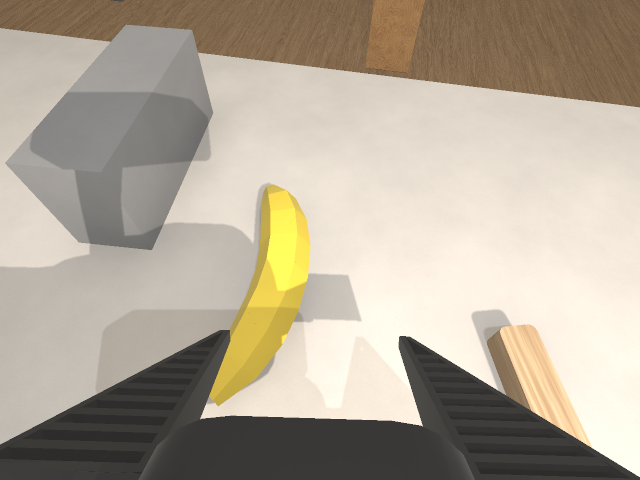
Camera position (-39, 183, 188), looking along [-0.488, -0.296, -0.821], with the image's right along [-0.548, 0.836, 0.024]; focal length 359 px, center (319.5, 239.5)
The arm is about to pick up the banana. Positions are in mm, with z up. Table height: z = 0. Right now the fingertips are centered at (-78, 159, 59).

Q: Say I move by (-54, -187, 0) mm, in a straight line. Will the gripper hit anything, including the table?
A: Yes

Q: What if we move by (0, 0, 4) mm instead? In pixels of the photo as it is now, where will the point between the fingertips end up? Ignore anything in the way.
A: (314, 335)

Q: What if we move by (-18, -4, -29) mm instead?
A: (328, 324)

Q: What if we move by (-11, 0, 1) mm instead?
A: (331, 313)

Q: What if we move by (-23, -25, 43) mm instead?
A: (291, 193)

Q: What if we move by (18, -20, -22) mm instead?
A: (248, 364)

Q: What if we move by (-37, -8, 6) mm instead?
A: (348, 250)
